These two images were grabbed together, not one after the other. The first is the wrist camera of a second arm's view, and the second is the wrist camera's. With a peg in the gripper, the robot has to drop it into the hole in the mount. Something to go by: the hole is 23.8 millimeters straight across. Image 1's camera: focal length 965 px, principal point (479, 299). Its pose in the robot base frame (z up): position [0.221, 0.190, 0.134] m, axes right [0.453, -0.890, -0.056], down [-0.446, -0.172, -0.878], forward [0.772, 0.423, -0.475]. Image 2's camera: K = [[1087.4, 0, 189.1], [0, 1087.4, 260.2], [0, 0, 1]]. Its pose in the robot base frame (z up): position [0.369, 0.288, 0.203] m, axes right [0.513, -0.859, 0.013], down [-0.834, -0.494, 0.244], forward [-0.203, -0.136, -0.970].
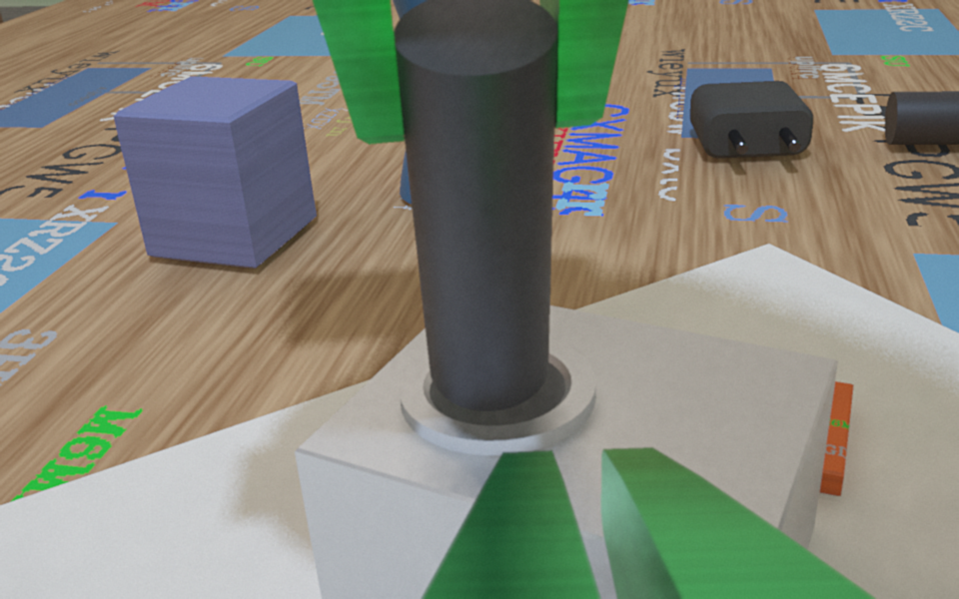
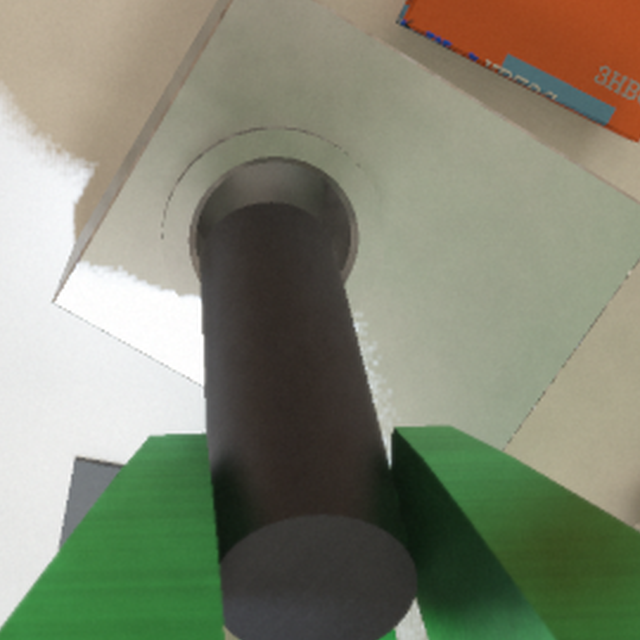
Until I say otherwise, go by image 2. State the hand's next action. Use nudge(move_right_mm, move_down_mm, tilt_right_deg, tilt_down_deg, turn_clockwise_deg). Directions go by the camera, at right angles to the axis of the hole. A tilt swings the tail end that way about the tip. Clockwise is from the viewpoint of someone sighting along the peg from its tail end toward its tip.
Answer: nudge(1.3, -2.1, 0, -17, 0)
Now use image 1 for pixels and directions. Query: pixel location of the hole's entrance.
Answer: (497, 381)
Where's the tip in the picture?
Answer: (488, 364)
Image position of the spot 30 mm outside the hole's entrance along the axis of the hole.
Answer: (488, 223)
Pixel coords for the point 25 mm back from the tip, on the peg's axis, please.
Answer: (484, 255)
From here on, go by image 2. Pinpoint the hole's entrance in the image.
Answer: (273, 241)
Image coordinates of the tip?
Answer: (267, 262)
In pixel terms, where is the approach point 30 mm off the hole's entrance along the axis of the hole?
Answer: (295, 295)
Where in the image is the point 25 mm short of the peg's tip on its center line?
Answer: (282, 363)
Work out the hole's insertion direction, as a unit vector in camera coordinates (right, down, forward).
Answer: [-0.01, -0.24, 0.97]
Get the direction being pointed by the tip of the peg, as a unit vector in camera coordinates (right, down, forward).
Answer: [-0.01, -0.51, 0.86]
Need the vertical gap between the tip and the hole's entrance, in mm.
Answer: 5
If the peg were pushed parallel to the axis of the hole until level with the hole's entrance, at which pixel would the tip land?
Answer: (264, 254)
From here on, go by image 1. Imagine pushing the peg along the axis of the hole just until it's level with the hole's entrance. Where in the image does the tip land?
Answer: (490, 389)
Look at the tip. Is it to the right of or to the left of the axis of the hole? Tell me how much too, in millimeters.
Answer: 1 mm left
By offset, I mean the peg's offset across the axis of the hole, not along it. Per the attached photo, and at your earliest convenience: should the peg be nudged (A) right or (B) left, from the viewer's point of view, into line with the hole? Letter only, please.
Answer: A
